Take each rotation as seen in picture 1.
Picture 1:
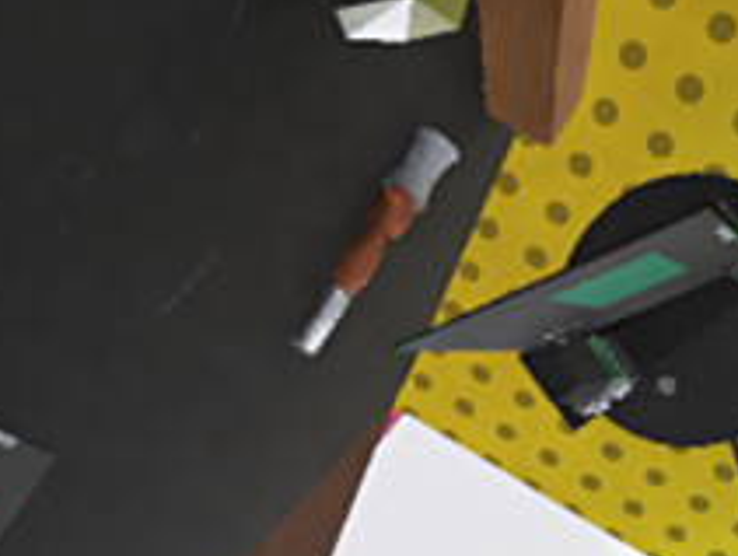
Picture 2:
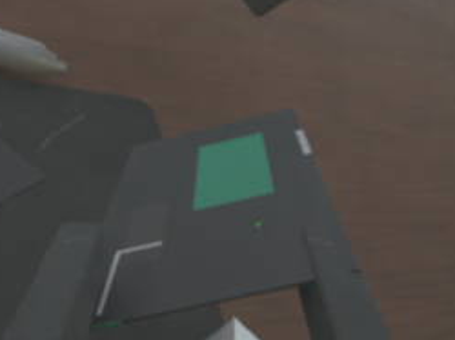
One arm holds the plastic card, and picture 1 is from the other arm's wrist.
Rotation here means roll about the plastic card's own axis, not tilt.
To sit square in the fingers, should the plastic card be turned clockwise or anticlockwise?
anticlockwise

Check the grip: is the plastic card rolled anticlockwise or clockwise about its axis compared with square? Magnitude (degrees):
16° clockwise

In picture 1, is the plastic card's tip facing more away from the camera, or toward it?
toward
